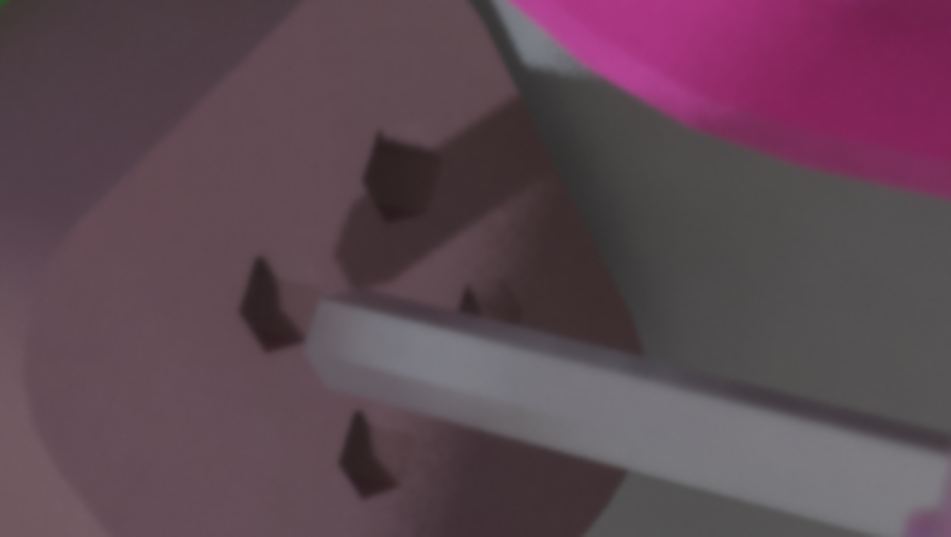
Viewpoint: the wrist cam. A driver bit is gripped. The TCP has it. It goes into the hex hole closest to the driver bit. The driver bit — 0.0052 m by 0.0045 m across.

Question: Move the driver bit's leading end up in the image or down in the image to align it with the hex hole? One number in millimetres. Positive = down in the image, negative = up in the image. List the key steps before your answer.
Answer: Leading end at (338,336), hex hole at (282,299)
Gap along the axis ≈ 5.0 mm
Pushed straight in, it lands at (264,319)
Its miss has a component of 23.5 px down in the image
Scale that way ≈ 19.79 px/mm
Offset = 23.5 / 19.79 = 1.2 mm
Final answer: -1.2

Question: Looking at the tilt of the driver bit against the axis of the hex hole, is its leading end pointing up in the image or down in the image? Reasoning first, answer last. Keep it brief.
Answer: Leading end at (338,336)
30 mm back along its center line: (840,465)
If it were straight, that would be at (832,443)
The difference has a component of 19.6 px down in the image
At about 22.22 px/mm, that's 19.6 / 22.22 = 0.9 mm
Its tail end leans asin(0.9 / 30) = 2° that way, so its leading end points up in the image
Final answer: Up

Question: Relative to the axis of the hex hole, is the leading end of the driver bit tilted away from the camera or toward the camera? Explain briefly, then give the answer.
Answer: If it were straight, the driver bit would be seen about 45° from end-on
It's seen about 47° from end-on
Its tail end leans 47 - 45 = 2° away from the camera, so its leading end points toward the camera
Final answer: Toward

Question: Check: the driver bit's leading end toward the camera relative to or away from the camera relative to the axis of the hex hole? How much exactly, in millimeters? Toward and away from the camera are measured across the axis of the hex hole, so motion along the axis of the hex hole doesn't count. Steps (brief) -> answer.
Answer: Leading end at (338,336), hex hole at (282,299)
Gap along the axis ≈ 5.0 mm
Pushed straight in, it lands at (264,319)
Its miss has a component of 14.1 px toward the camera
Scale that way ≈ 15.34 px/mm
Offset = 14.1 / 15.34 = 0.9 mm
Final answer: Toward, 0.9 mm

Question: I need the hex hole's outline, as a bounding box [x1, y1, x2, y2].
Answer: [240, 247, 324, 352]

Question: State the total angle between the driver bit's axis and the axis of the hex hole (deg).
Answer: 3°
